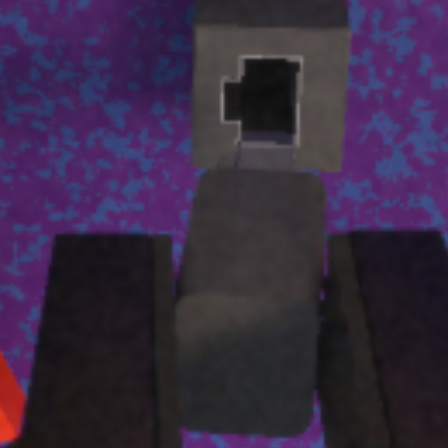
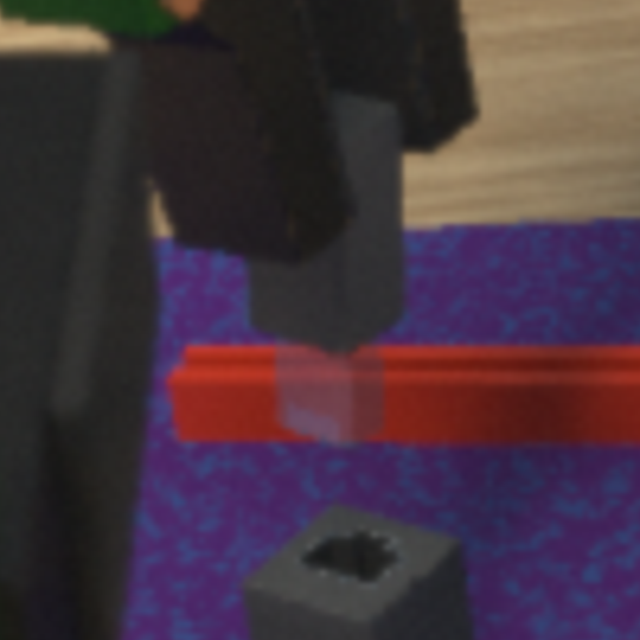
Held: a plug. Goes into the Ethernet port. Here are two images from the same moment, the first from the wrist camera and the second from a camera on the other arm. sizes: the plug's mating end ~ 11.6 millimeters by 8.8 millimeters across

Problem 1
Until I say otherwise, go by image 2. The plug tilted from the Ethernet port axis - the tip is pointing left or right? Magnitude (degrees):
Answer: 6° left
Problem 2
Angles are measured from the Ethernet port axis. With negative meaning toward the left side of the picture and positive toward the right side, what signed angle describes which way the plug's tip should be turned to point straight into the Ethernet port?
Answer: +6°
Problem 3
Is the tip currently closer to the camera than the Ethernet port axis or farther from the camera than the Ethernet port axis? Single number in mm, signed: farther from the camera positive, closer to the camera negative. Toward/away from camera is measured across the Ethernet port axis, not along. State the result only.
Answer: 0.8
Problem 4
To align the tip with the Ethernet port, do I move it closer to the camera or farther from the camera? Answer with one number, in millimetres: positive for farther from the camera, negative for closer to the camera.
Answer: -0.8
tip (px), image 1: [266, 176]
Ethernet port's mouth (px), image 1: [269, 101]
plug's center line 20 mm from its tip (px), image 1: [257, 255]
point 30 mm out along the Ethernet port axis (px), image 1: [274, 221]
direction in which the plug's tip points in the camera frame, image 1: [0.12, -0.44, 0.89]
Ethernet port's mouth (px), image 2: [351, 558]
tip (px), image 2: [331, 428]
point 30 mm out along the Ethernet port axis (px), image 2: [319, 354]
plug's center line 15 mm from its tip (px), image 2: [327, 321]
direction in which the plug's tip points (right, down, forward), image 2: [0.02, 0.94, 0.35]
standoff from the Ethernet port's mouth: 18.9 mm
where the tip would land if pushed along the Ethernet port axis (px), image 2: [351, 555]
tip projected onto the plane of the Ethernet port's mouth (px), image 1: [263, 104]
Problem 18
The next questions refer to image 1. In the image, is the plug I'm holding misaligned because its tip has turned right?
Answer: Yes
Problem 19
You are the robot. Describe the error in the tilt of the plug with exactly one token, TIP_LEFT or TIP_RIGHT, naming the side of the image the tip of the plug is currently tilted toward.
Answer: TIP_RIGHT
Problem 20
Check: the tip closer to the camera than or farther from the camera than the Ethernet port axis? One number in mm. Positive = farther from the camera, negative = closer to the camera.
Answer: 0.4
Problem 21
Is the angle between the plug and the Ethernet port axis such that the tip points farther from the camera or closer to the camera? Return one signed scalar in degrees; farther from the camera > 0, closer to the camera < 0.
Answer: 4
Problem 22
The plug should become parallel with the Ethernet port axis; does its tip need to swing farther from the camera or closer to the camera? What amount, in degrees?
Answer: 4° closer
